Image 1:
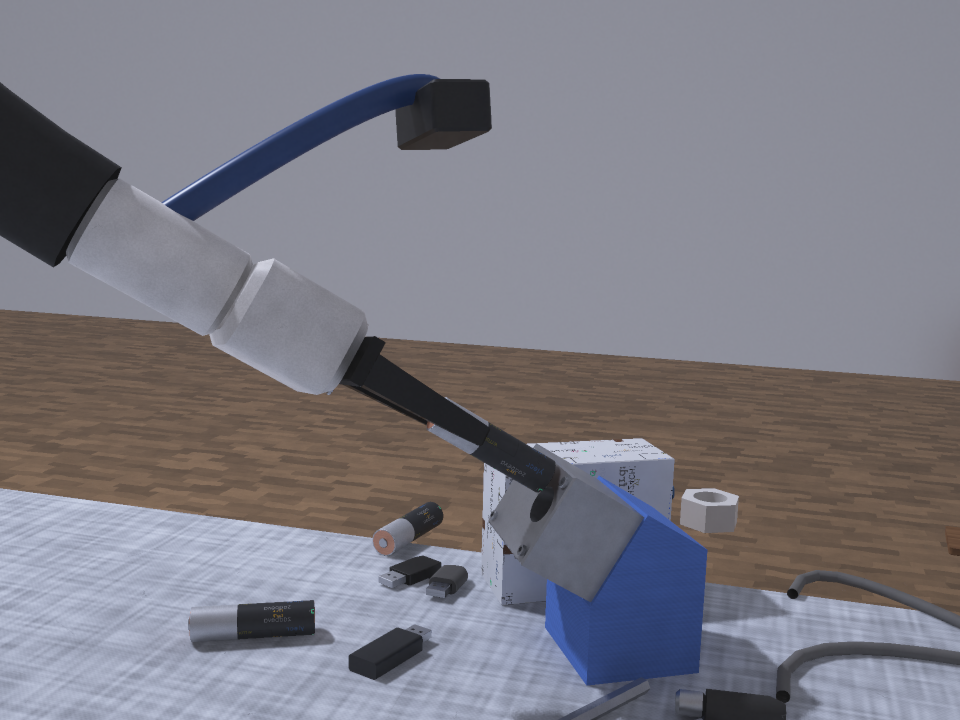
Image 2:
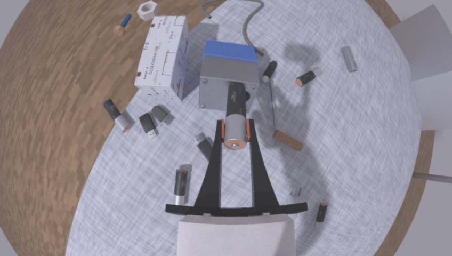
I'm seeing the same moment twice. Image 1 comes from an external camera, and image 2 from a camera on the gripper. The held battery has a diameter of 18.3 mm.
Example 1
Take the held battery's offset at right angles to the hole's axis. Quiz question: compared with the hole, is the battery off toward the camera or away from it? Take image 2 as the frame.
Toward it
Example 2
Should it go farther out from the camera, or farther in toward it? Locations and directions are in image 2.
Farther out from the camera, 13 mm.
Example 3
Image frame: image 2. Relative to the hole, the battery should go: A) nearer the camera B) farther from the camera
B
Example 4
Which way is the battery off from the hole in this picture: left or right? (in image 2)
left
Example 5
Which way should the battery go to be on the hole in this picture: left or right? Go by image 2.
right
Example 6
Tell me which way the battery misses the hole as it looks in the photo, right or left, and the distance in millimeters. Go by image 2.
Left, 5 millimeters
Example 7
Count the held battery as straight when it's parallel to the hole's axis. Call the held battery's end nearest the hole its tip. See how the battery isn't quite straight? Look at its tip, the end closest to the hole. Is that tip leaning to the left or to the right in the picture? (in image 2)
Right
